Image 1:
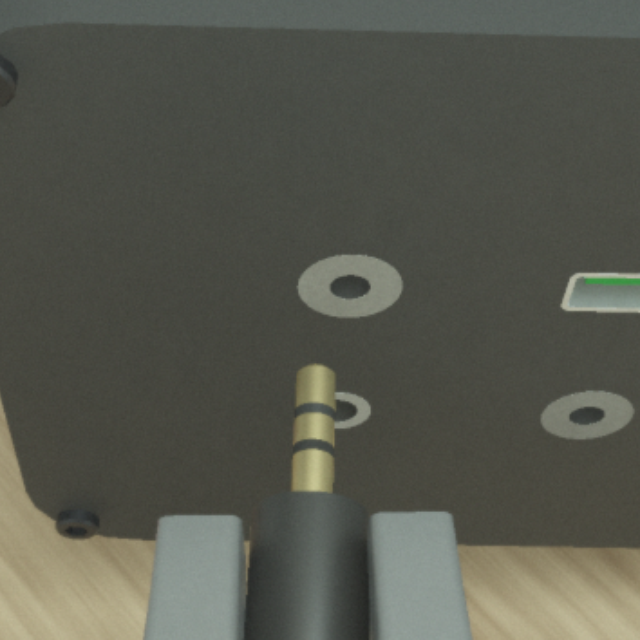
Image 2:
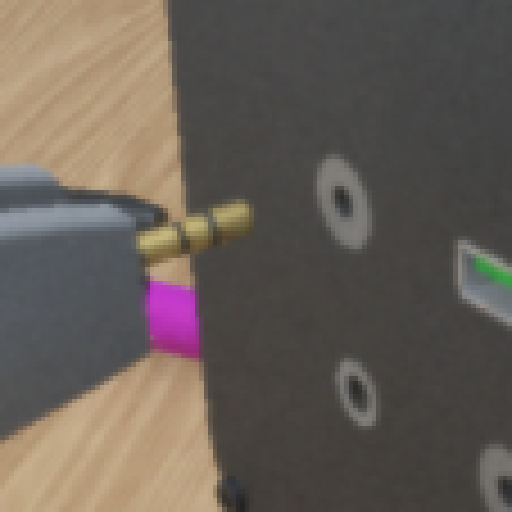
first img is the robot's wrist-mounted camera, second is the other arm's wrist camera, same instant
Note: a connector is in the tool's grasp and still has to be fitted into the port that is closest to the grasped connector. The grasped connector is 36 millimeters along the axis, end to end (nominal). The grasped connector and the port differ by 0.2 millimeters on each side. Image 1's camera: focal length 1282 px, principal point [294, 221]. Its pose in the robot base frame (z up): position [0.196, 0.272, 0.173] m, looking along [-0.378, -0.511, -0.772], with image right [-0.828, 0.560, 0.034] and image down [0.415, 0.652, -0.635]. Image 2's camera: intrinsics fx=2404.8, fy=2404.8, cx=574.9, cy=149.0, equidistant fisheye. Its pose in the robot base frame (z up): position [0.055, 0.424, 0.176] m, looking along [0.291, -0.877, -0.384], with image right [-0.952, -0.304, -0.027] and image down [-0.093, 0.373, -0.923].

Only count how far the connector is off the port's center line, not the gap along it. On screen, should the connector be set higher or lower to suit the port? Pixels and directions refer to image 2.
lower

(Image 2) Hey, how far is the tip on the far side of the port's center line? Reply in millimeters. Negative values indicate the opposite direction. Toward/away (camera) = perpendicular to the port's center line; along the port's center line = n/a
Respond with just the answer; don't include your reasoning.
2.8

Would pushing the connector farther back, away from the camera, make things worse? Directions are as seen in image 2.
Yes

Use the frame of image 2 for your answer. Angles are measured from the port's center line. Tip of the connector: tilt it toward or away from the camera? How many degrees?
Away, 2.7°

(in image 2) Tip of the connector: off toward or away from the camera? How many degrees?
Toward, 2.7°

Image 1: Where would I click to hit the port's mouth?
[350, 286]

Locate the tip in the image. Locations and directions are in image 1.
[316, 371]

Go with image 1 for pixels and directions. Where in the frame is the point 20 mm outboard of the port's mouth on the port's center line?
[356, 478]

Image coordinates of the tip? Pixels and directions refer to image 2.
[248, 216]

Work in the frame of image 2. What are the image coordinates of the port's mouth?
[343, 202]

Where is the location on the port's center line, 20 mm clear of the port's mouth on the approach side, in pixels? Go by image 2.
[175, 256]

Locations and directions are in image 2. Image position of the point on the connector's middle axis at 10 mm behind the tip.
[161, 244]

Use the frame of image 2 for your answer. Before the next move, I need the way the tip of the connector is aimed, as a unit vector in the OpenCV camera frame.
[0.81, -0.27, 0.52]

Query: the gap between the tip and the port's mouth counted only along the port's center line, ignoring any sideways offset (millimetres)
9.5 mm

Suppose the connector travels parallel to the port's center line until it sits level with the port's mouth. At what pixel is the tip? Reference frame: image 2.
[326, 191]

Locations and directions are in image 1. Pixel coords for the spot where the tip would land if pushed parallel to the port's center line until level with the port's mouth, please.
[315, 285]
